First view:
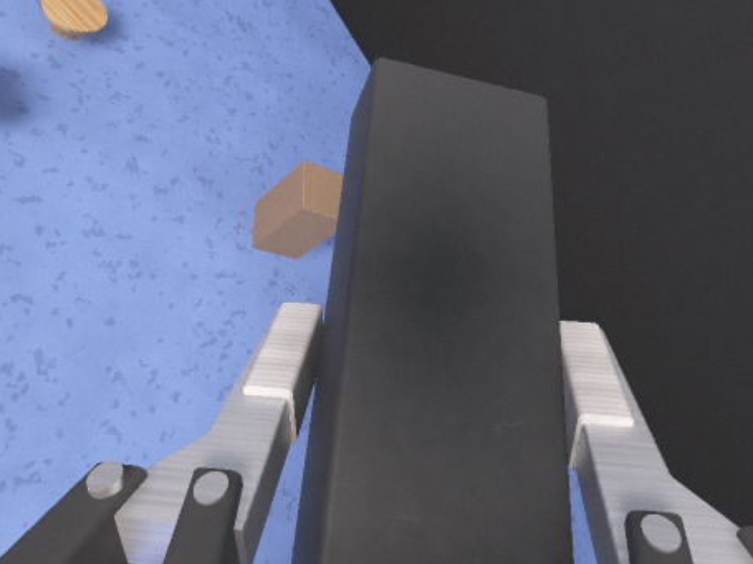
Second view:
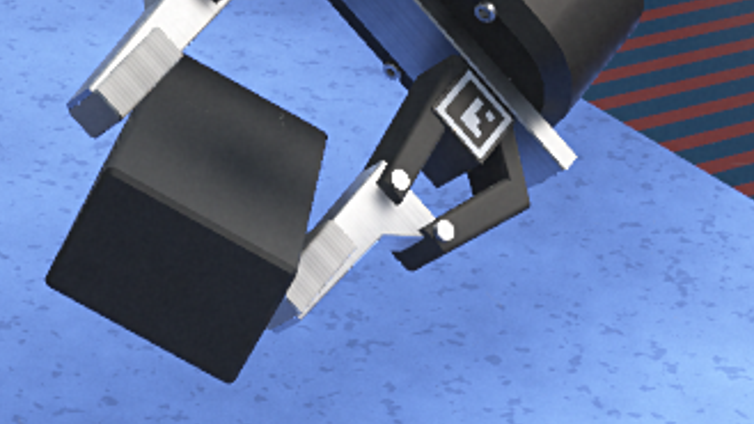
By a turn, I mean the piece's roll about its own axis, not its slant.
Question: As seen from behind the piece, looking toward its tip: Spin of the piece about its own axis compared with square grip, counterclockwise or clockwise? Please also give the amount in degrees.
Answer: Clockwise, 19 degrees
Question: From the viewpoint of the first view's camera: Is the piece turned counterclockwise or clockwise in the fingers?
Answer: Clockwise
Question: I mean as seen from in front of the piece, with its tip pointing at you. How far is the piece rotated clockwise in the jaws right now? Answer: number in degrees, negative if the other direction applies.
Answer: -19
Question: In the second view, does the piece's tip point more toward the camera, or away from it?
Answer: Toward
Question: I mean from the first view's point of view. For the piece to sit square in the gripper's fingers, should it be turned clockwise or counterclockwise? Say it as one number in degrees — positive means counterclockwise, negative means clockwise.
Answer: 19
